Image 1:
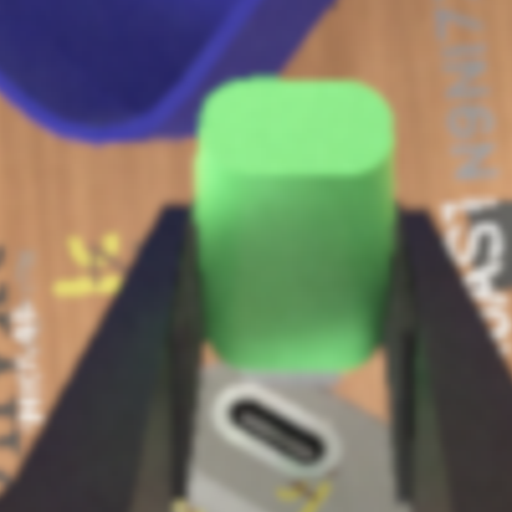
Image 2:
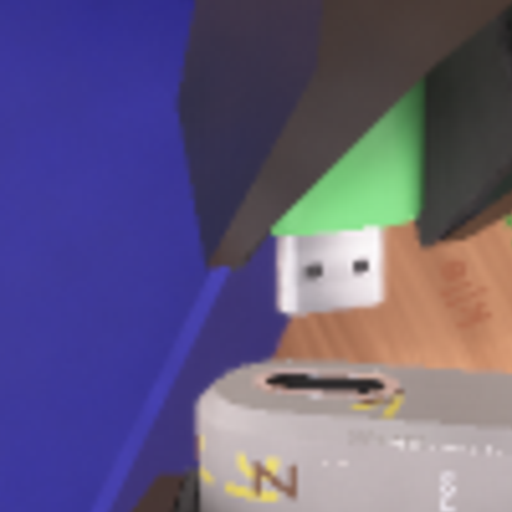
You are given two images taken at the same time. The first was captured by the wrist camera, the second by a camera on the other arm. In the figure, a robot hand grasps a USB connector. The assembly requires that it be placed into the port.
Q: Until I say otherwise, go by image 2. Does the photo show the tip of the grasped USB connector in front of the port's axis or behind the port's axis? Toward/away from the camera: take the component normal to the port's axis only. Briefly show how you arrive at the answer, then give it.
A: Image 2: tip at (332, 306), port at (326, 383)
Image 1: tip at (293, 373), port at (276, 431)
Let g be the gap along the axis, d the offset away from image 2's camera, and s the offset to the right in image 2
s ≈ 0.6 mm
In image 2 it looks 5.8 mm out along the axis: 0.94 g + 0.34 d = 5.8
In image 1 it looks 4.5 mm out along the axis: 0.5 g + 0.82 d - 0.27 s = 4.5
Solving: g = 5.3 mm, d = 2.5 mm
So: Behind
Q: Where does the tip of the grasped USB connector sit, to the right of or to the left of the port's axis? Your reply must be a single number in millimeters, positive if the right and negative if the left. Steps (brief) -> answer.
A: Tip at (332, 306), port at (326, 383)
Gap along the axis ≈ 5.3 mm
Pushed straight in, it lands at (333, 372)
Its miss has a component of 7.7 px to the right
Scale that way ≈ 13.35 px/mm
Offset = 7.7 / 13.35 = 0.6 mm
So: 0.6
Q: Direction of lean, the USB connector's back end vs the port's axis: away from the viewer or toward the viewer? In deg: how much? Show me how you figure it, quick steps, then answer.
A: Tip at (332, 306)
10 mm back along its center line: (330, 177)
If it were straight, that would be at (330, 176)
The difference has a component of 0.8 px toward the viewer
At about 3.26 px/mm, that's 0.8 / 3.26 = 0.2 mm
Its back end leans asin(0.2 / 10) = 1° that way, so its tip points away from the viewer
So: 1° toward
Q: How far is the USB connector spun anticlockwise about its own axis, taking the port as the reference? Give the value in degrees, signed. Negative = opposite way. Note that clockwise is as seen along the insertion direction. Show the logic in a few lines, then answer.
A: Across its tip, its midline runs from (280, 312) to (384, 299)
Matched to the port, that would run from (279, 302) to (386, 309)
So it's rolled about 32° anticlockwise
So: 32
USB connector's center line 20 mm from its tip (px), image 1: (295, 230)
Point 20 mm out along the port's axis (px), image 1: (278, 291)
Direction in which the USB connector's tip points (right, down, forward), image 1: [-0.01, 0.65, 0.76]
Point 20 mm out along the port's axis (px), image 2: (321, 120)
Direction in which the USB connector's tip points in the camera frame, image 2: [0.00, 0.95, 0.30]
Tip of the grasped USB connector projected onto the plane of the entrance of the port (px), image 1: (292, 407)
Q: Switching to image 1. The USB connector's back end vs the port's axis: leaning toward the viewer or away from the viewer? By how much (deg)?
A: 1° toward
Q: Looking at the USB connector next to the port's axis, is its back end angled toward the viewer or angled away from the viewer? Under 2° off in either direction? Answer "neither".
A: neither
